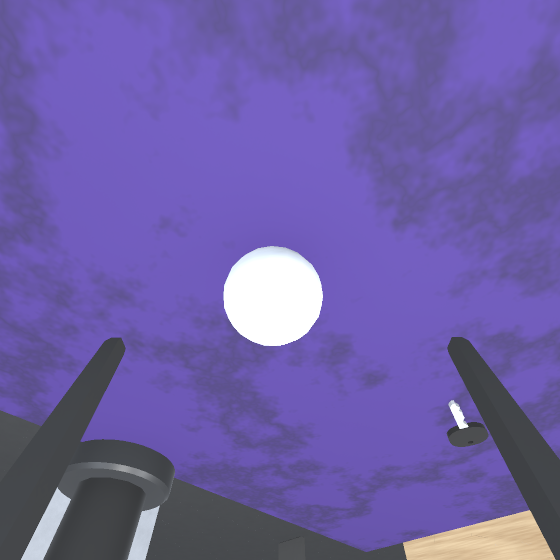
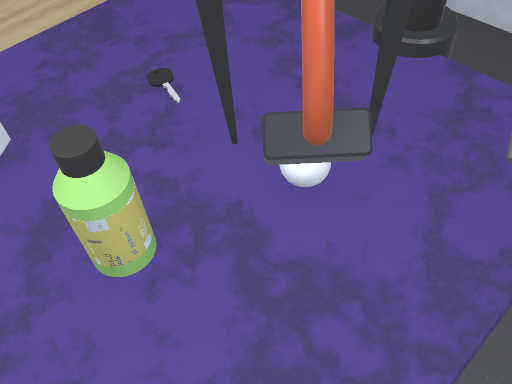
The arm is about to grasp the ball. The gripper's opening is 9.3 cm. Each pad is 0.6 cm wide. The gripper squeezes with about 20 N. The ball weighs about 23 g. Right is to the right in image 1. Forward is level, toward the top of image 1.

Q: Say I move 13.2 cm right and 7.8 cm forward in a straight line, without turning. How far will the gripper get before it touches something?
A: About 7.4 cm
